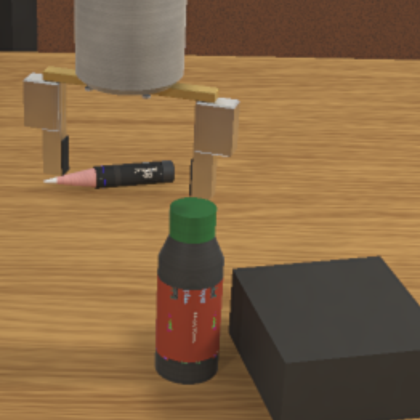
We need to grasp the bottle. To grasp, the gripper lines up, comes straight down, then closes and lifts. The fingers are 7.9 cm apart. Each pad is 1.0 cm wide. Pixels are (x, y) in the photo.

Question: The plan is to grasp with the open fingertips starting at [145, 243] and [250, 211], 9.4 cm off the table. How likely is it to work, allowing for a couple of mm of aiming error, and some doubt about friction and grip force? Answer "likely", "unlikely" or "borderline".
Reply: borderline
